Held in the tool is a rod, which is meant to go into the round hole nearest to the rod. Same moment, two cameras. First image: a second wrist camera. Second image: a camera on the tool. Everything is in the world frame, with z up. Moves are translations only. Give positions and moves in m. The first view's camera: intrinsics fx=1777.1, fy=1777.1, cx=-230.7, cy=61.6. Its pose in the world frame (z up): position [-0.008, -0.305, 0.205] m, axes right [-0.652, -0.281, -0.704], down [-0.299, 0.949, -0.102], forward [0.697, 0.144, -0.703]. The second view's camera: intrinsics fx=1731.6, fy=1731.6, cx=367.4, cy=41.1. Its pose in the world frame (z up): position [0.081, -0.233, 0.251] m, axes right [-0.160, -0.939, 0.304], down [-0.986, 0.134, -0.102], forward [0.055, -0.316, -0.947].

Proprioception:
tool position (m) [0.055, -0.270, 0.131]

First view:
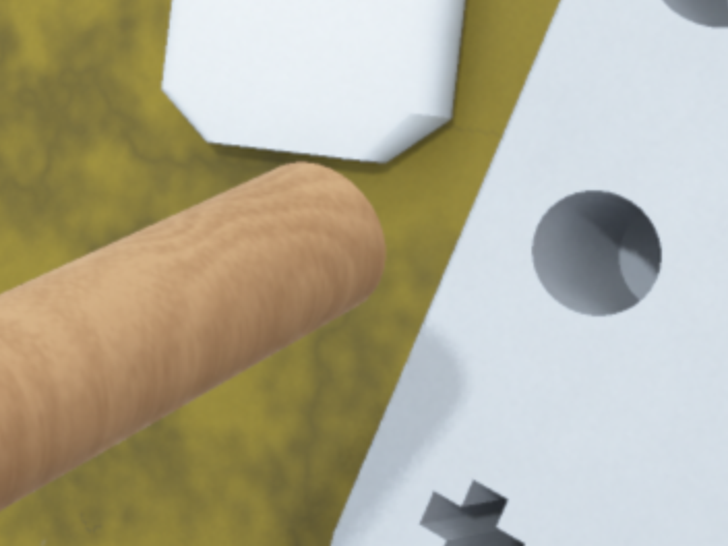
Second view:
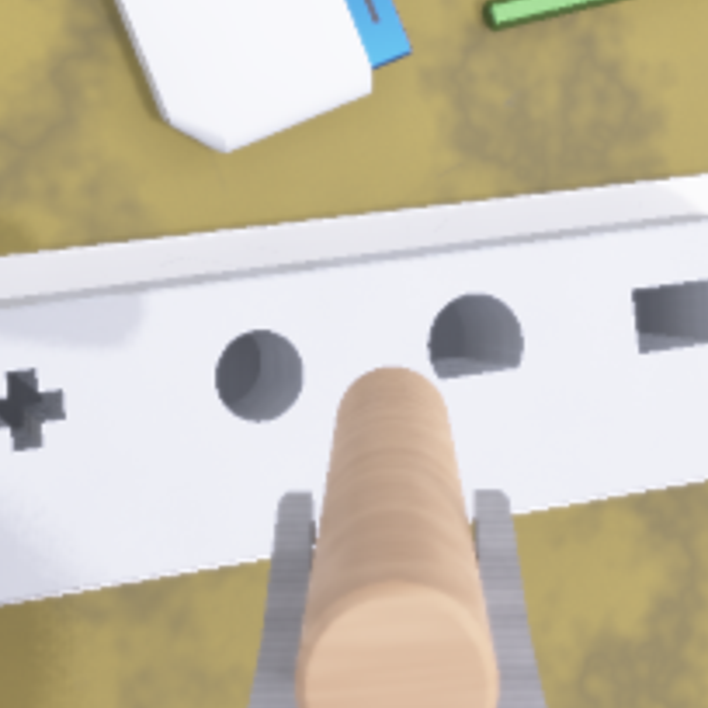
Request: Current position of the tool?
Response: [0.055, -0.270, 0.131]
